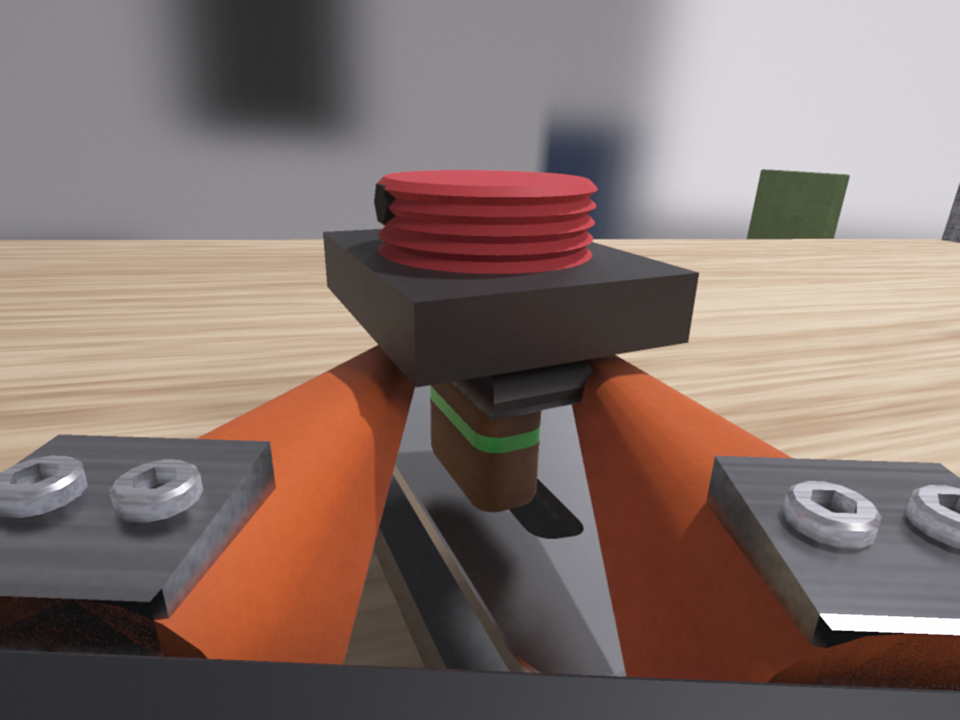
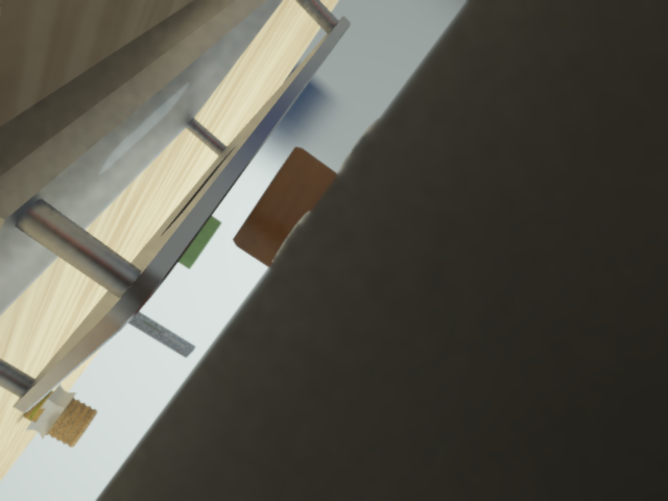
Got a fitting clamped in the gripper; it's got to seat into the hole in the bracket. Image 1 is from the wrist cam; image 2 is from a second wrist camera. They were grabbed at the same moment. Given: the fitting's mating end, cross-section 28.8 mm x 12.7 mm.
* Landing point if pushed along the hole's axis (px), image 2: (239, 168)
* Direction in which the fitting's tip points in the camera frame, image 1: [-0.02, 0.93, 0.37]
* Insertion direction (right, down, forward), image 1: [-0.15, 0.94, 0.30]
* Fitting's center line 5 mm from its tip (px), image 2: (284, 204)
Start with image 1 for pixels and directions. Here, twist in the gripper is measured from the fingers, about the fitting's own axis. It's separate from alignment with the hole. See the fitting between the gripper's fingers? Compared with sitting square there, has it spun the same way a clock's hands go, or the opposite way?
It has spun the opposite way to a clock's hands, by 27°.
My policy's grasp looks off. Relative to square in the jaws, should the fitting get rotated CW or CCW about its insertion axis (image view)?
CW
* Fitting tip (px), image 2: (265, 190)
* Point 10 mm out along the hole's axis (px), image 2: (244, 225)
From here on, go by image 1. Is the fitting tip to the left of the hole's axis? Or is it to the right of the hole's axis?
Left
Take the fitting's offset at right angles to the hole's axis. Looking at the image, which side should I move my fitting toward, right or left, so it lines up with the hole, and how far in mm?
Right, 10.7 mm
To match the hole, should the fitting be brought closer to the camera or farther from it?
Farther
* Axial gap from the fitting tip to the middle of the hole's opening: 7.3 mm
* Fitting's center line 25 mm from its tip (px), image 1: (482, 354)
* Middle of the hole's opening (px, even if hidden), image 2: (211, 197)
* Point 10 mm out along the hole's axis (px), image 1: (536, 455)
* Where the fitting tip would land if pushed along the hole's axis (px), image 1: (474, 502)
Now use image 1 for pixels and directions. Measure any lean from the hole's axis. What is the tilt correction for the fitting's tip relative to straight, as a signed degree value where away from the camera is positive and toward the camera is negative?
-5°
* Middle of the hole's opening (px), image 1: (528, 497)
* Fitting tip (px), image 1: (479, 471)
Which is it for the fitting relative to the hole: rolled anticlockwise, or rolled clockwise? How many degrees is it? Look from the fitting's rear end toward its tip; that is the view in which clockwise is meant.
1° anticlockwise
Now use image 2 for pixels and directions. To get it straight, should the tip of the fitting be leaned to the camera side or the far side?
Lean it 7° to the camera side.
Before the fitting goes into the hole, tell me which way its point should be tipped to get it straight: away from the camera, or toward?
Toward
